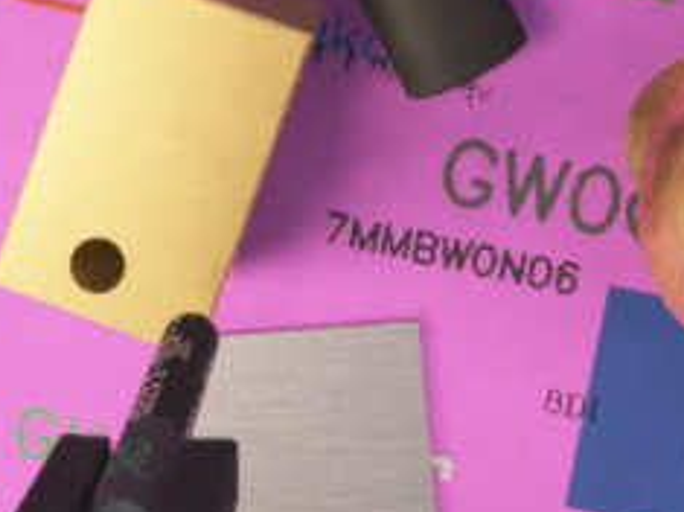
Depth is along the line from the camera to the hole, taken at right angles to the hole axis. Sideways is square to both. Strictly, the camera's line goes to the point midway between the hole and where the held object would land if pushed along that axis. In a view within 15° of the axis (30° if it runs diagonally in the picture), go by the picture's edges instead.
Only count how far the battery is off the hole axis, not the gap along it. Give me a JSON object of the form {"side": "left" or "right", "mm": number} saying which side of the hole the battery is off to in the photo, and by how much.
{"side": "right", "mm": 22.6}
